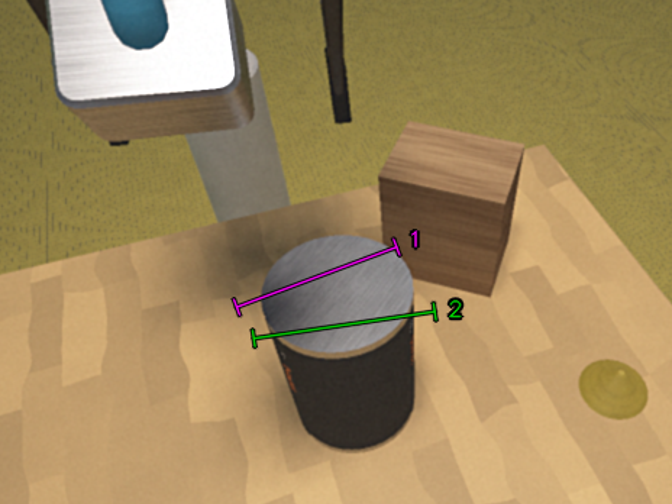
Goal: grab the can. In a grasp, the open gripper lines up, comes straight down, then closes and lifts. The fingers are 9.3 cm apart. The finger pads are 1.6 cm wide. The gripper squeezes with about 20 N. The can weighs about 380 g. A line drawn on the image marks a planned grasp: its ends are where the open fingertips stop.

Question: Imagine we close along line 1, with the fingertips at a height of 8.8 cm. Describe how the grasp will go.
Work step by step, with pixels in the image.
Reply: Open fingertips: (236, 307) and (396, 247)
Way in: clear.
The fingers overlap it by 2.2 cm from their tips.
They meet a corner or a slope.
That's too steep for friction to hold.
Answer: It slips out as the fingers close.
